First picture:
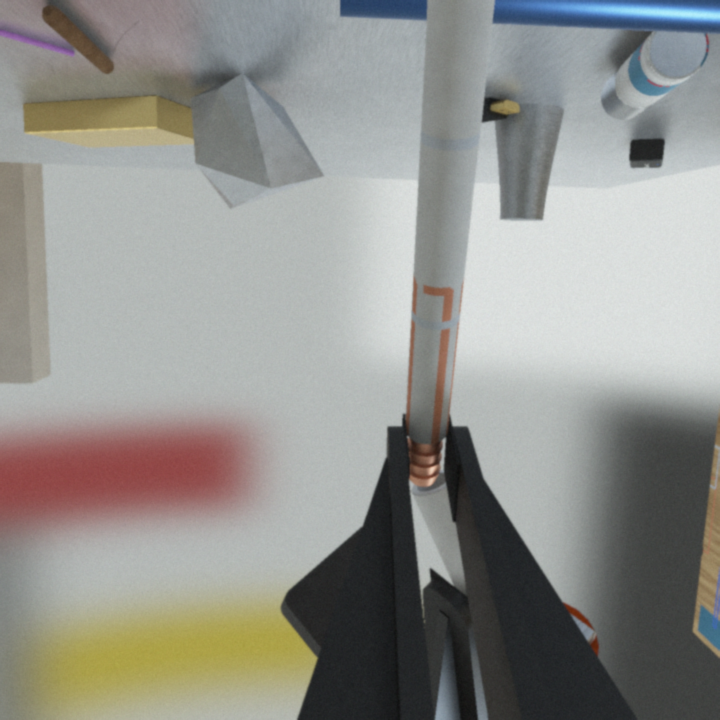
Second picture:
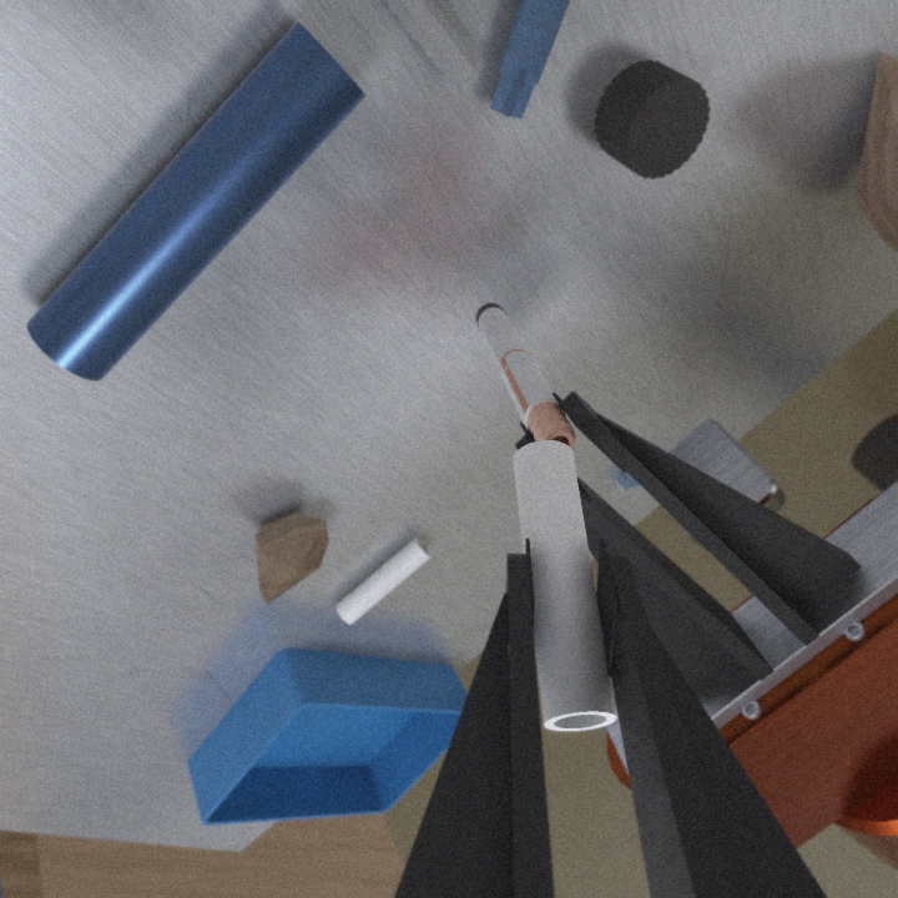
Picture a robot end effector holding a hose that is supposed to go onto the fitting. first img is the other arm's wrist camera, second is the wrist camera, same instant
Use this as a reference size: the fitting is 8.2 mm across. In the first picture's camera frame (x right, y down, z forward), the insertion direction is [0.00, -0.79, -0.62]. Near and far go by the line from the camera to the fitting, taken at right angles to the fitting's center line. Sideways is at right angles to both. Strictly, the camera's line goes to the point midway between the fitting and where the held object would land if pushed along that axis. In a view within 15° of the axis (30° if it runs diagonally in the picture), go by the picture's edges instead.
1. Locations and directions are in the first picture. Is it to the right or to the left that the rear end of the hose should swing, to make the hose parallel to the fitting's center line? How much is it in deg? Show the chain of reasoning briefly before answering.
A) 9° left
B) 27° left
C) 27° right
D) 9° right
Leading end at [432, 481]
10 mm back along its center line: [448, 516]
If it were straight, that would be at [430, 508]
The difference has a component of 18.2 px to the right
At about 4.0 px/mm, that's 18.2 / 4.0 = 4.6 mm
Its rear end leans asin(4.6 / 10) = 27° that way, so its leading end points to the left
Final answer: B
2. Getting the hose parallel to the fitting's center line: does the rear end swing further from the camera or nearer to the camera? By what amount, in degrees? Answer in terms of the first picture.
further, 22°
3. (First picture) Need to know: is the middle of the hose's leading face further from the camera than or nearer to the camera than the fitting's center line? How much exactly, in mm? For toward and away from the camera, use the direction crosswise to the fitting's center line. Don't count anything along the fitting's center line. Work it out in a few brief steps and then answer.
The first picture: leading end at [432, 481], fitting at [422, 476]
The second picture: leading end at [542, 455], fitting at [559, 444]
Let g be the gap along the axis, d the offset away from the first picture's camera, and s the offset to the right in the first picture
s ≈ 2.6 mm
In the first picture it looks 1.1 mm out along the axis: 0.67 g - 0.74 d + 0.01 s = 1.1
In the second picture it looks -3.9 mm across the axis (right is positive): -0.4 d - 0.91 s = -3.9
Solving: g = 5.8 mm, d = 3.8 mm
Final answer: further, 3.8 mm
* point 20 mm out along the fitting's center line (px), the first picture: [418, 529]
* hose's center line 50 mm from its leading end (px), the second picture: [579, 713]
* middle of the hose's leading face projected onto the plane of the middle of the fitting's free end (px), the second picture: [537, 444]
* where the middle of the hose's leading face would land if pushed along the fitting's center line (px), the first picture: [434, 465]
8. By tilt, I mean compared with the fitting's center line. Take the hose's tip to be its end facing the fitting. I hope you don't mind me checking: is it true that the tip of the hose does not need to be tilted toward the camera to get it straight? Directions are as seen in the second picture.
Yes
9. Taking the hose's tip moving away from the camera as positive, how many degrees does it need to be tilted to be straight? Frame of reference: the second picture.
31°
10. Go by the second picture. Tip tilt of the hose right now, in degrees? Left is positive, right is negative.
-15°
